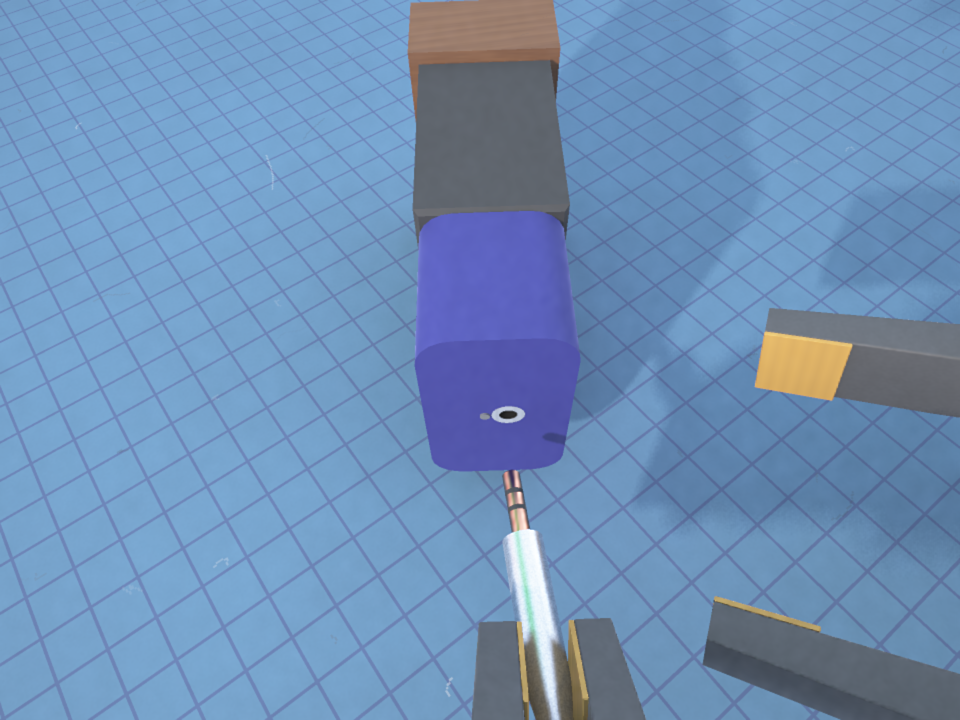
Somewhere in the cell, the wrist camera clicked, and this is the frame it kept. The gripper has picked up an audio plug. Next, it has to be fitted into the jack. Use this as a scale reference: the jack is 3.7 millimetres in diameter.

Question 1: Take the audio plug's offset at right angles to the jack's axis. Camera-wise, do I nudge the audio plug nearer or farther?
nearer

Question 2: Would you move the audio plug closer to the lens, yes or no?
Yes

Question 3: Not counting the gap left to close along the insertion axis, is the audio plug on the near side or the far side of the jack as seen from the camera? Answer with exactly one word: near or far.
far

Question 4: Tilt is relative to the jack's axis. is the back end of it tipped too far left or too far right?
right

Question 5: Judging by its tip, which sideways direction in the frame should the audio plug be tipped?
Right

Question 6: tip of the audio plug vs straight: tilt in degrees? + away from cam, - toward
+7.2°

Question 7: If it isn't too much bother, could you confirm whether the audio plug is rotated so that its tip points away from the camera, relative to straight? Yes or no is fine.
Yes

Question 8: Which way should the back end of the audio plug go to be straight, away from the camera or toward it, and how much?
Away from the camera, 7.2 degrees.
